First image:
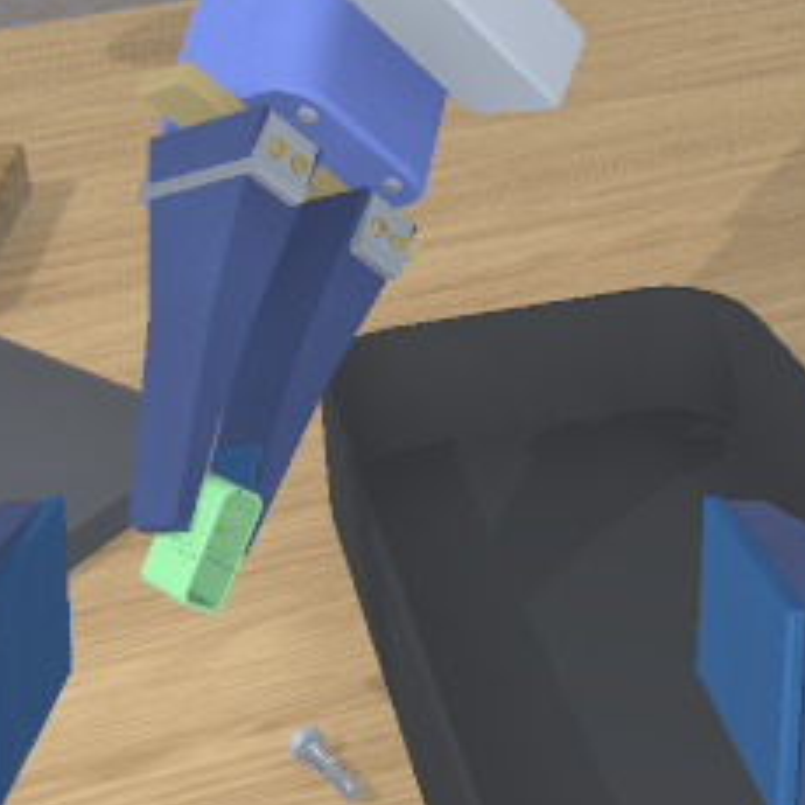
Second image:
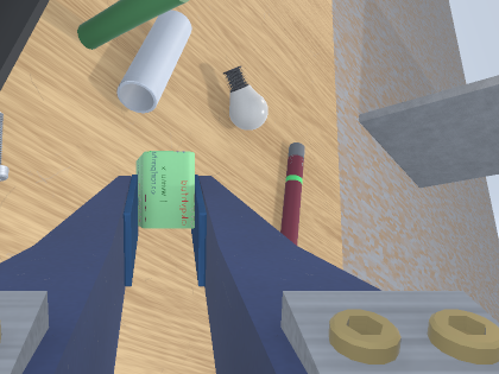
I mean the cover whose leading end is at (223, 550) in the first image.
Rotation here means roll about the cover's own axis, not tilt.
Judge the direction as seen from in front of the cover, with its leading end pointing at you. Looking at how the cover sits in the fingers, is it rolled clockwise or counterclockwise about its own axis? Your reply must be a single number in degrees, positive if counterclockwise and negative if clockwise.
7
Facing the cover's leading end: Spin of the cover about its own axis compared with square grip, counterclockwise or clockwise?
Counterclockwise
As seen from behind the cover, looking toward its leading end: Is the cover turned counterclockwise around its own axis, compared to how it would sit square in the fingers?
No
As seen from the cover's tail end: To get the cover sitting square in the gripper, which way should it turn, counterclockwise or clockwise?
Counterclockwise
